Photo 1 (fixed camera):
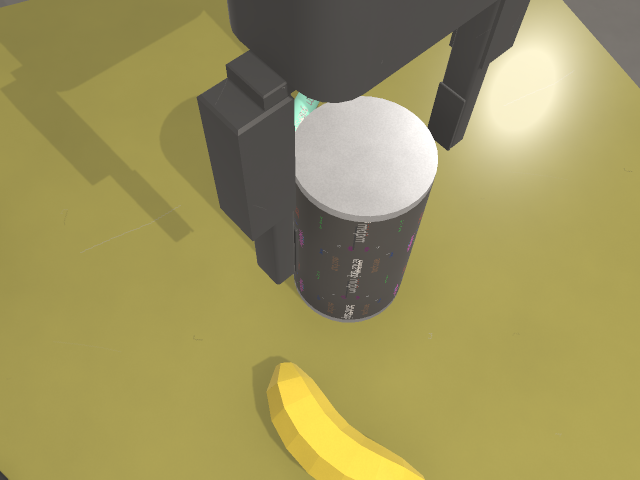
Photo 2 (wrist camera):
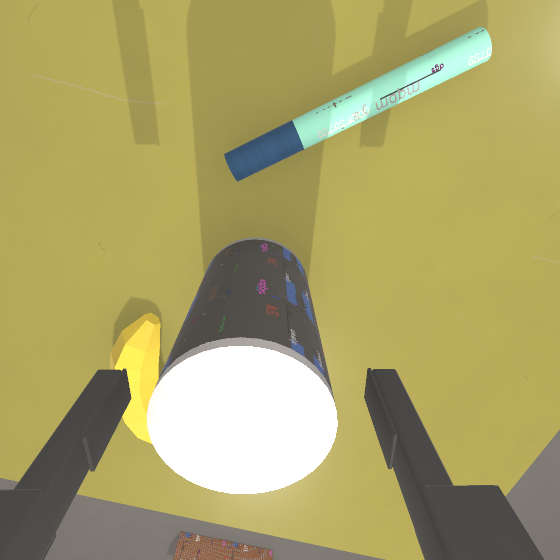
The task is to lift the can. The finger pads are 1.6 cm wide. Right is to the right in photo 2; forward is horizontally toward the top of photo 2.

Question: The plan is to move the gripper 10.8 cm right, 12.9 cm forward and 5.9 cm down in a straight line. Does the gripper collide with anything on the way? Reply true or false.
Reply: true
